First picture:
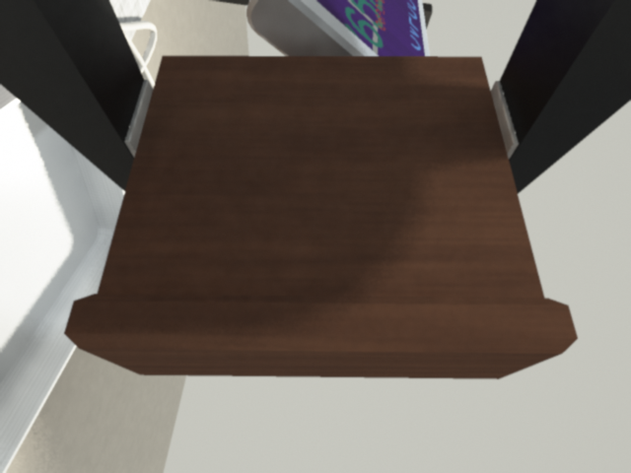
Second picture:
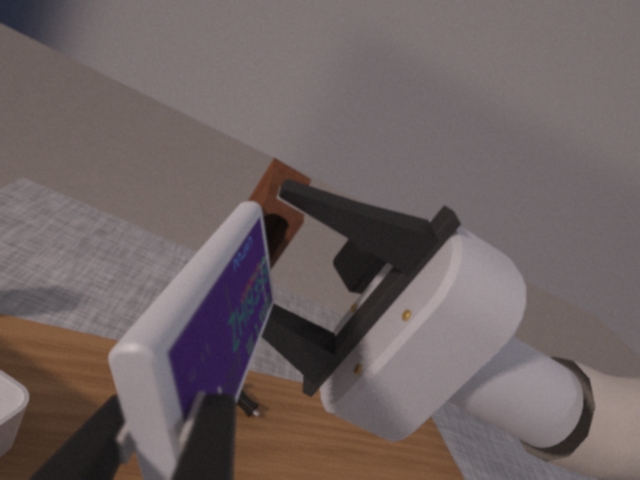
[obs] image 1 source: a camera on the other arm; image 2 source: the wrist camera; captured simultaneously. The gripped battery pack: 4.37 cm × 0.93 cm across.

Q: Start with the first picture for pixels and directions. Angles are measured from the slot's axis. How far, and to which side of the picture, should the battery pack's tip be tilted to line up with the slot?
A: 4° to the right

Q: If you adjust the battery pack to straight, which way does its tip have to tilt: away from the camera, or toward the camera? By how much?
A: Away from the camera, 9 degrees

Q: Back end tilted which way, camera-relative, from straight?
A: Away from the camera.

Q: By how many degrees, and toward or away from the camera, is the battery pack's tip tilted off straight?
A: 9 degrees, toward the camera.

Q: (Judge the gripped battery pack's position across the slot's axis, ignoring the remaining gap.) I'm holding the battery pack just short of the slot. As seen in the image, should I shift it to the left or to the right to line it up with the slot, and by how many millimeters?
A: To the left, 5.7 mm

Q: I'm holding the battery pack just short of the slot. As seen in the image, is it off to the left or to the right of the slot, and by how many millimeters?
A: To the right, 5.7 mm

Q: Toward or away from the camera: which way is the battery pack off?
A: Away from the camera

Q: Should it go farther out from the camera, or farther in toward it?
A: Farther in toward the camera, 0.8 mm.

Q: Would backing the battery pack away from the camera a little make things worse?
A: Yes
